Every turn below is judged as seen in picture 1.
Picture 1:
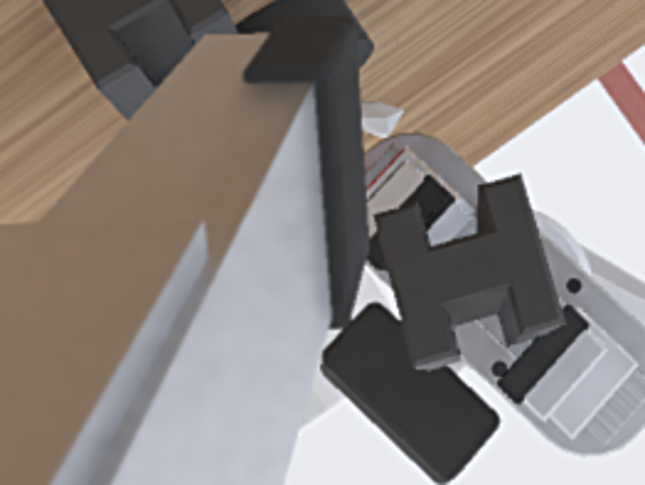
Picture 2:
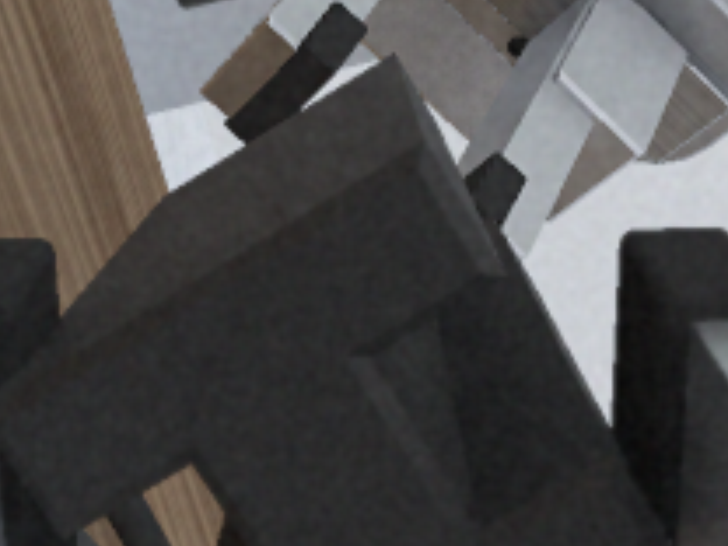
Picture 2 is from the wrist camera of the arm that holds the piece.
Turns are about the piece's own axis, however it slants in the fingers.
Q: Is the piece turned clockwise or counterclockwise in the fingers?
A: clockwise
